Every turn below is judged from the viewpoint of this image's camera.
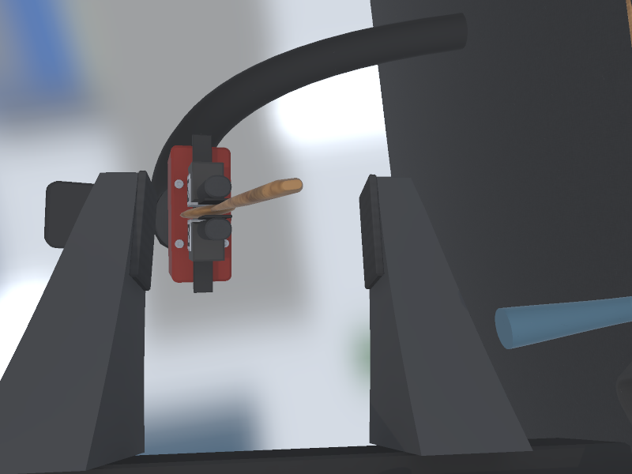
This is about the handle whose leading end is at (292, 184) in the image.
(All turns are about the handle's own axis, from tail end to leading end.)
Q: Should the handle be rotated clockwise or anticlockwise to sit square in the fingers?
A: Clockwise
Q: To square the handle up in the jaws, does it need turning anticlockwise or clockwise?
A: Clockwise
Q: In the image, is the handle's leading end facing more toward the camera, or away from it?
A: Toward
